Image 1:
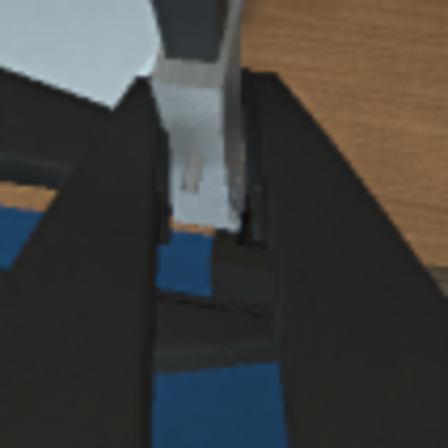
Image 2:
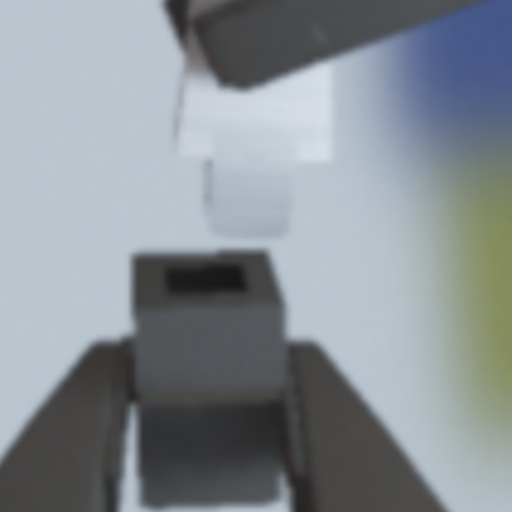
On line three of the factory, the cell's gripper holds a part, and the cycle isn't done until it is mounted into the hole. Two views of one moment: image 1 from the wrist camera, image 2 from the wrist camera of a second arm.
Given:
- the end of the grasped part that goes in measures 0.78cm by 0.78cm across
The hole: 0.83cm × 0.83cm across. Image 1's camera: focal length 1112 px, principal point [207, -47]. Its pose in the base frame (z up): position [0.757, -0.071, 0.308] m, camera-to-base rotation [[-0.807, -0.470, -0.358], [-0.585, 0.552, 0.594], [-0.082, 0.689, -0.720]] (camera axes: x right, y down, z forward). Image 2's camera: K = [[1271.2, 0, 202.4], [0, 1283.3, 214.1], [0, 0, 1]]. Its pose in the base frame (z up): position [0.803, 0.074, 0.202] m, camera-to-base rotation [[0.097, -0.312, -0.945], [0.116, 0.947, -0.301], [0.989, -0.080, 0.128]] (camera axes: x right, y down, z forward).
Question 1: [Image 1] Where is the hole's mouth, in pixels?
[269, 221]
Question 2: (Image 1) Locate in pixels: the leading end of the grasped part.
[215, 205]
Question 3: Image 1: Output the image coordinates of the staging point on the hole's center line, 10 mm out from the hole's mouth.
[270, 182]
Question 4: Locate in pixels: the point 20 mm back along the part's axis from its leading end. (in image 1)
[207, 125]
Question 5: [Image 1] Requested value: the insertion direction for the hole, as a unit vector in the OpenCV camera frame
[0.04, 0.70, 0.71]
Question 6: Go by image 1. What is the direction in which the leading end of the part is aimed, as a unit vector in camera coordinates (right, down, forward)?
[0.05, 0.66, 0.75]
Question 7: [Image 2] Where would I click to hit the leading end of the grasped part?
[244, 226]
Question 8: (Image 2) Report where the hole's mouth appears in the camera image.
[204, 277]
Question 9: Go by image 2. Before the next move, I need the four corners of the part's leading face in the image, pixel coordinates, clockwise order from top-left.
[209, 213], [274, 215], [281, 239], [213, 237]
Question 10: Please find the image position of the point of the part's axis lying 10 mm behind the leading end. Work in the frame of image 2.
[251, 127]
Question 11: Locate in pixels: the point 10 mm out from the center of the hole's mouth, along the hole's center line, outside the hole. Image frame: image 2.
[204, 186]
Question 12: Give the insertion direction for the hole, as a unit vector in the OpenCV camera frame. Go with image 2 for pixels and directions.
[0.00, 0.94, 0.34]
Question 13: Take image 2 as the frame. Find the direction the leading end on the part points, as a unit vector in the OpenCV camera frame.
[-0.05, 0.94, 0.34]
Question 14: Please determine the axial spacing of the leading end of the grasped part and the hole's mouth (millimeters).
8.2
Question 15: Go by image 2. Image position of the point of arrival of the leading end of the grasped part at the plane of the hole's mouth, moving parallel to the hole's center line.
[244, 303]
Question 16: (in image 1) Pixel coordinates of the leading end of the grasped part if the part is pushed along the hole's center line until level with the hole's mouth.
[217, 236]
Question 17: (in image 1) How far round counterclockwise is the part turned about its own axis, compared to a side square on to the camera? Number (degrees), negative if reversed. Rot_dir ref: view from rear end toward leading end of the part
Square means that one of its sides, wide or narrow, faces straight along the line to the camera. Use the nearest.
-15
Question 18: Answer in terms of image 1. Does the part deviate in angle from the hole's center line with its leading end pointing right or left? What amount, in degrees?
1° right
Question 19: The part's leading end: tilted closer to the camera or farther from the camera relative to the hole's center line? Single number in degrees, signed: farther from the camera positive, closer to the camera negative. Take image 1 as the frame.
+3
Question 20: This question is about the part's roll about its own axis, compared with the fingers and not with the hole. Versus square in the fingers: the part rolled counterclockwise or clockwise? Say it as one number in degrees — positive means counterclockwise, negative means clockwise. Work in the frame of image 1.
-12
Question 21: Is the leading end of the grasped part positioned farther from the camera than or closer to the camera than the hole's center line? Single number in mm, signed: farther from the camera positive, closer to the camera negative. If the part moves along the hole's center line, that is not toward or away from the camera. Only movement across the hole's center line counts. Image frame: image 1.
-2.3
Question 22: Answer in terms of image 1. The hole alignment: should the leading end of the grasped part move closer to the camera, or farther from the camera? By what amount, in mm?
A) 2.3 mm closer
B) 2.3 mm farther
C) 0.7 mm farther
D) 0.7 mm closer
B
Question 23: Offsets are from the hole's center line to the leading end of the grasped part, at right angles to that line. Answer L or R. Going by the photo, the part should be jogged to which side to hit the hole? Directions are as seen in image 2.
L
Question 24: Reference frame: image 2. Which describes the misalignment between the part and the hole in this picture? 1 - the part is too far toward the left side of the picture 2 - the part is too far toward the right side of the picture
2
